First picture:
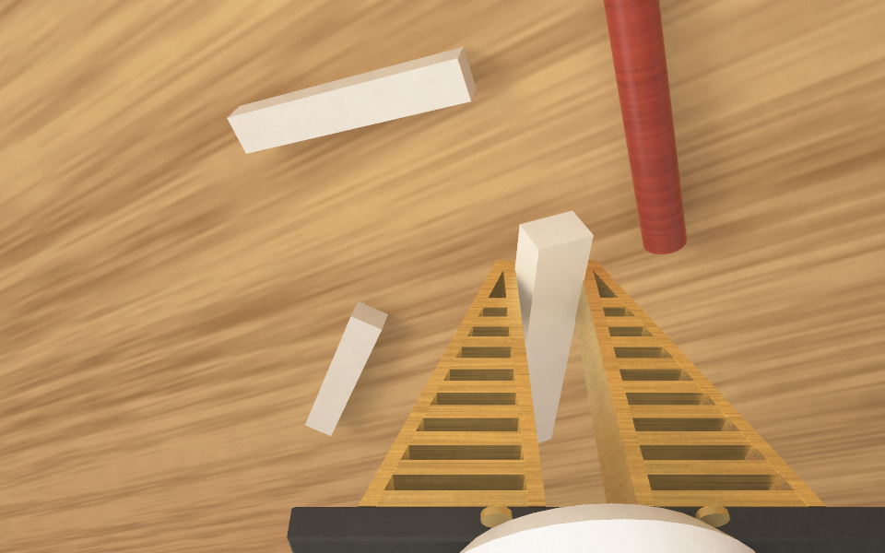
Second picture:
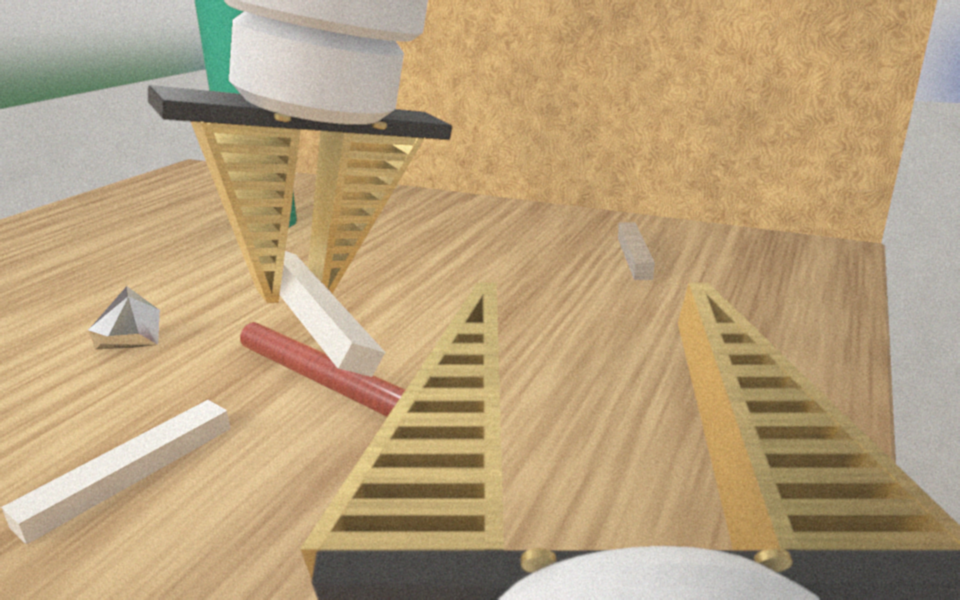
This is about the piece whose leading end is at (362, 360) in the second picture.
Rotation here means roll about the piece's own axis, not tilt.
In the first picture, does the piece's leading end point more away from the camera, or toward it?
away
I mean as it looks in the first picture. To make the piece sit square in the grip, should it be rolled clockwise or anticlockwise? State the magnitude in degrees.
21.5° clockwise
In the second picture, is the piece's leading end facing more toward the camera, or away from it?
toward
